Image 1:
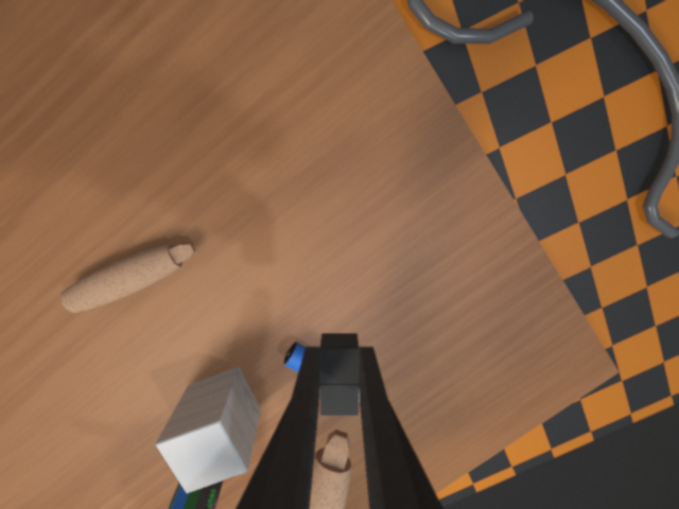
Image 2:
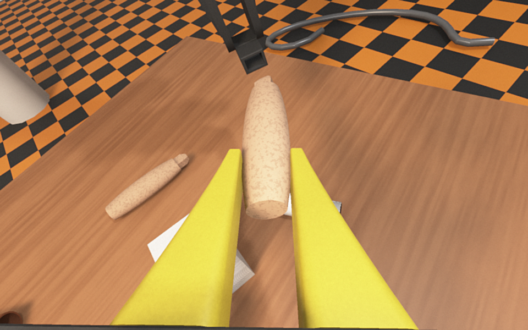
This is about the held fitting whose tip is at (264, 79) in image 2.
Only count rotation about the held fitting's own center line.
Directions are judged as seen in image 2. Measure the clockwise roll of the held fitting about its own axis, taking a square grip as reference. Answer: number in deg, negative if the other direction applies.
-23
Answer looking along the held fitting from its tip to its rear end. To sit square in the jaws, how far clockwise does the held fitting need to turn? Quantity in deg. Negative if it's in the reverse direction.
-23
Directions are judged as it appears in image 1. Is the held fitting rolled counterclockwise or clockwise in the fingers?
Clockwise
